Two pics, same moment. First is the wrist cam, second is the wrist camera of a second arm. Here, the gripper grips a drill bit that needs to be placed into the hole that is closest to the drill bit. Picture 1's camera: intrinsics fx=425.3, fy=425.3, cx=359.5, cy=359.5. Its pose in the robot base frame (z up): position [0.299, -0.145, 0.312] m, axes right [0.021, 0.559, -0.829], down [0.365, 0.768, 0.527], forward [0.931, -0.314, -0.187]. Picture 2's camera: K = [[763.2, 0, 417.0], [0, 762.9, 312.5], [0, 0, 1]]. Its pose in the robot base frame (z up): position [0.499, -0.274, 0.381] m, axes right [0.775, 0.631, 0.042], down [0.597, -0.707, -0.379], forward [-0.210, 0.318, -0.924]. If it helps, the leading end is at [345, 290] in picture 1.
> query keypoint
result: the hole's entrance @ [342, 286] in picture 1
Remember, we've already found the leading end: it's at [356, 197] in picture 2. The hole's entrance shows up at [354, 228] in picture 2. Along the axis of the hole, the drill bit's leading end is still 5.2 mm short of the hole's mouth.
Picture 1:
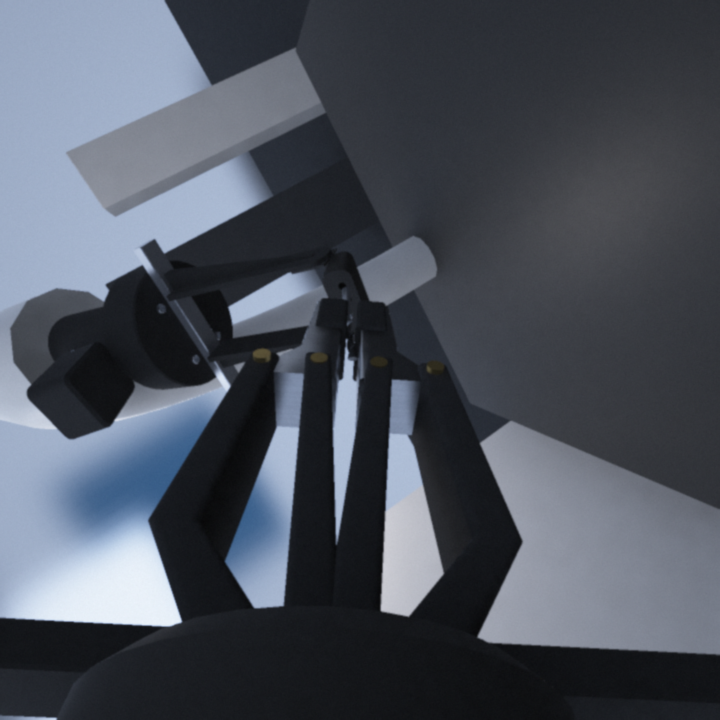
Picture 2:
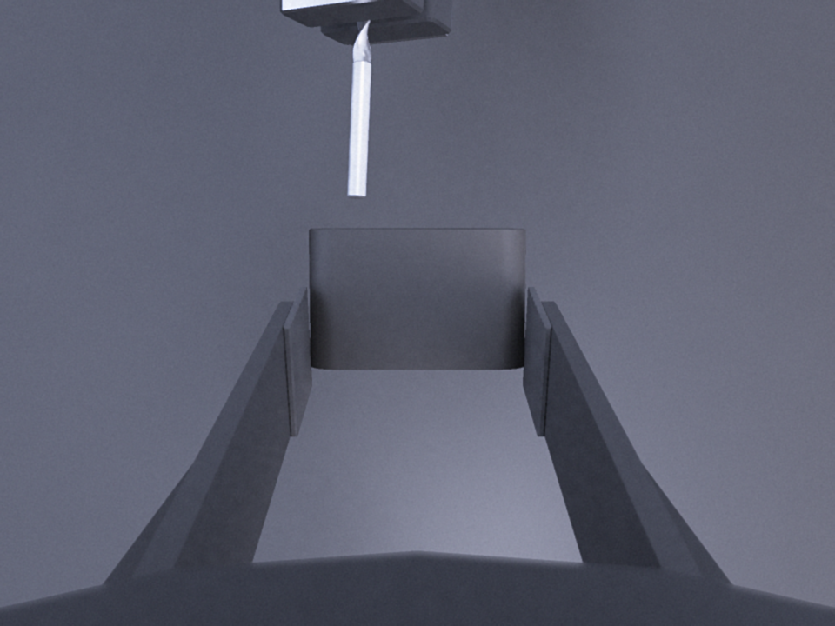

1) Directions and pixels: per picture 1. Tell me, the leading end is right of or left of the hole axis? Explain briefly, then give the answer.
Leading end at [345, 290], hole at [342, 286]
Gap along the axis ≈ 5.2 mm
Pushed straight in, it lands at [346, 285]
Its miss has a component of 3.9 px right
Scale that way ≈ 2.36 px/mm
Offset = 3.9 / 2.36 = 1.7 mm
So: right

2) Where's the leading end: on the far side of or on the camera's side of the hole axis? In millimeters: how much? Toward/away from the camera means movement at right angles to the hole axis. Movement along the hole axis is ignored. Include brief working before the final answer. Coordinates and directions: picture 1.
Picture 1: leading end at [345, 290], hole at [342, 286]
Picture 2: leading end at [356, 197], hole at [354, 228]
Let g be the gap along the axis, d the offset away from picture 1's camera, and s the offset to the right in picture 1
s ≈ 1.6 mm
In picture 1 it looks 1.5 mm out along the axis: 0.4 g + 0.91 d - 0.01 s = 1.5
In picture 2 it looks 5.2 mm out along the axis: 1.0 g + 0.01 d - 0.02 s = 5.2
Solving: g = 5.2 mm, d = -0.6 mm
So: camera's side, 0.6 mm

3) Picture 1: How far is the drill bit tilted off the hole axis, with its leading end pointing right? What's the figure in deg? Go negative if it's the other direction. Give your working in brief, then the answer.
Leading end at [345, 290]
50 mm back along its center line: [352, 357]
If it were straight, that would be at [338, 356]
The difference has a component of 13.8 px right
At about 3.16 px/mm, that's 13.8 / 3.16 = 4.4 mm
Its tail end leans asin(4.4 / 50) = 5° that way, so its leading end points left
So: -5
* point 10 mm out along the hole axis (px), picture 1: [341, 296]
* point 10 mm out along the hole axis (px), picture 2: [354, 168]
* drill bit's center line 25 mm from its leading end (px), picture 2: [362, 49]
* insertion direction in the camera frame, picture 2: [0.00, 1.00, 0.09]
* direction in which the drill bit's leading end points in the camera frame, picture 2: [-0.04, 1.00, 0.01]
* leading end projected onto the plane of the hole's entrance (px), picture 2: [356, 229]
